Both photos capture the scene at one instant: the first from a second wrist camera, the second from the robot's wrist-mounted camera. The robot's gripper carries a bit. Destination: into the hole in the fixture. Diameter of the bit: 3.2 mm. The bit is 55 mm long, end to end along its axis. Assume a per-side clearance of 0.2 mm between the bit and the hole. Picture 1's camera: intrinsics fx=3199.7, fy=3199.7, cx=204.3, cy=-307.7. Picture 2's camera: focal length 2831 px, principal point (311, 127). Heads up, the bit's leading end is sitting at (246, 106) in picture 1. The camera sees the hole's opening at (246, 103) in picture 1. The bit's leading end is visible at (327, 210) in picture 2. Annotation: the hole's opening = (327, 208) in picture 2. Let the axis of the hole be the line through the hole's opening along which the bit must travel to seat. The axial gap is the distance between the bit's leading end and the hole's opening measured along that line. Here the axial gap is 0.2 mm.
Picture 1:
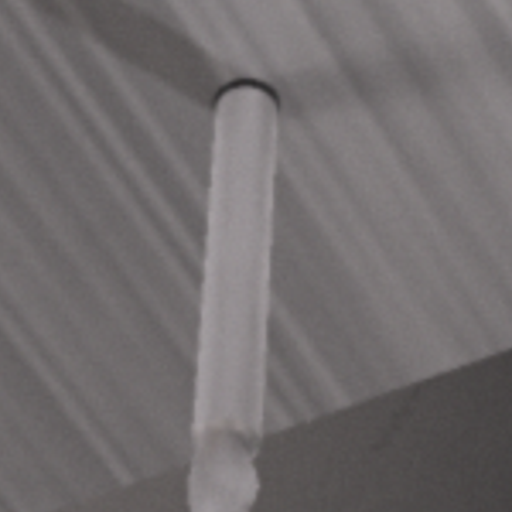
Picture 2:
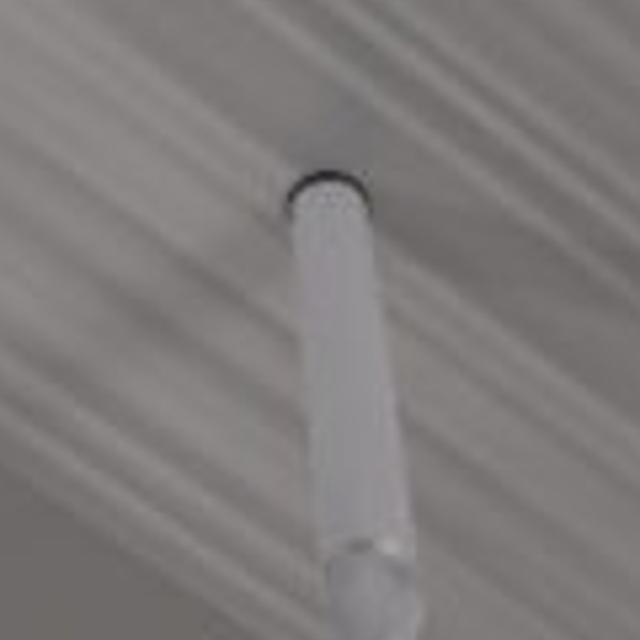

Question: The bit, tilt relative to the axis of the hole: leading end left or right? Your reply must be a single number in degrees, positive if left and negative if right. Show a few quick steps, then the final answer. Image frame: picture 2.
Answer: Leading end at (327, 210)
20 mm back along its center line: (362, 497)
If it were straight, that would be at (328, 496)
The difference has a component of 33.6 px right
At about 28.09 px/mm, that's 33.6 / 28.09 = 1.2 mm
Its tail end leans asin(1.2 / 20) = 3° that way, so its leading end points left
Answer: 3
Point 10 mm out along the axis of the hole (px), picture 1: (249, 234)
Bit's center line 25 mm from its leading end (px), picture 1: (226, 450)
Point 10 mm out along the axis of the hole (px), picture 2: (328, 339)
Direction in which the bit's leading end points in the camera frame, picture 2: [-0.06, -0.48, 0.87]
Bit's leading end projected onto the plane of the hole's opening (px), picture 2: (327, 208)
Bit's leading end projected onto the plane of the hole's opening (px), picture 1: (246, 103)
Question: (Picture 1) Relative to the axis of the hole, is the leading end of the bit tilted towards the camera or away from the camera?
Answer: Away
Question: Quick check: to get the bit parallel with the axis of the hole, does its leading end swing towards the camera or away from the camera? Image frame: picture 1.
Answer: Towards
